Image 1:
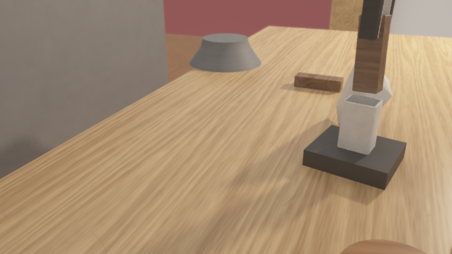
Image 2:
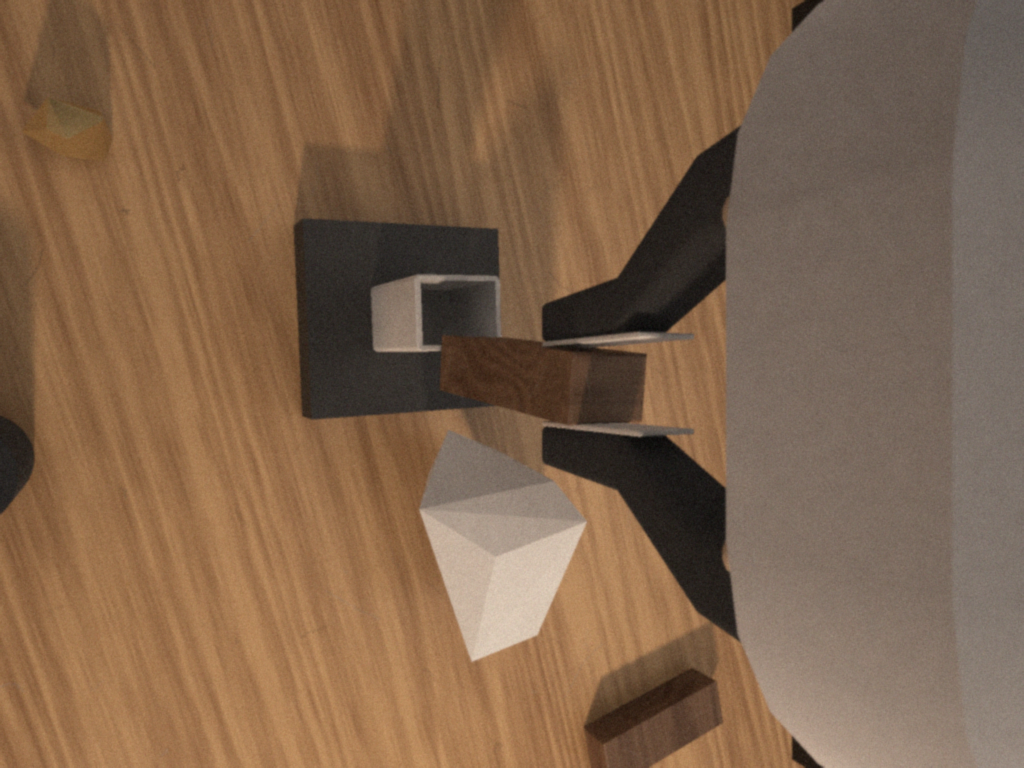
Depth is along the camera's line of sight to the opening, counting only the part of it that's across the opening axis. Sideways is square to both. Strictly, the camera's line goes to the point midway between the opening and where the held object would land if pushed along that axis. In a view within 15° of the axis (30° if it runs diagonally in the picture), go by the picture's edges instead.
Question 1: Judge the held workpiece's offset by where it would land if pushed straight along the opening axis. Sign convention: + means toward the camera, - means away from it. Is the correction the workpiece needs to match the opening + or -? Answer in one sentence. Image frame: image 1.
The correction is +.

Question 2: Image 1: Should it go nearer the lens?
Yes

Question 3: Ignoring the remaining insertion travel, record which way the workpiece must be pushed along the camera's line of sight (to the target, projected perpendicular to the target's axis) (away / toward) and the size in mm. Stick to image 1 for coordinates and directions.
Toward, 13 mm

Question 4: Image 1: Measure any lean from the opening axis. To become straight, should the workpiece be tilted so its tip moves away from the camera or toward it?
It should be tilted so its tip moves away from the camera.

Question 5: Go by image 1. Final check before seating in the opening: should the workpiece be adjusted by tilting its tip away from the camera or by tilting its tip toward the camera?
It should be adjusted by tilting its tip 5° away from the camera.

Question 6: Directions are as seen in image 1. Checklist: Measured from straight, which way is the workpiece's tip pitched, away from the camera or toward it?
The tip is pitched 5° toward the camera.

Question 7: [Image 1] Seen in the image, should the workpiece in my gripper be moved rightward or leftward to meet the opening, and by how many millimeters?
Leftward, 2 mm

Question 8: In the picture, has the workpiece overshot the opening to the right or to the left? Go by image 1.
It has overshot to the right.

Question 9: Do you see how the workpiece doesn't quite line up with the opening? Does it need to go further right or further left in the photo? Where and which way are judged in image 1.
It needs to go further left.

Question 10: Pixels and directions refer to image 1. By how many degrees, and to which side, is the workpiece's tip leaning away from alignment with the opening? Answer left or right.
2 degrees, right

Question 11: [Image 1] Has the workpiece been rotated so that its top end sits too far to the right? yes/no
no
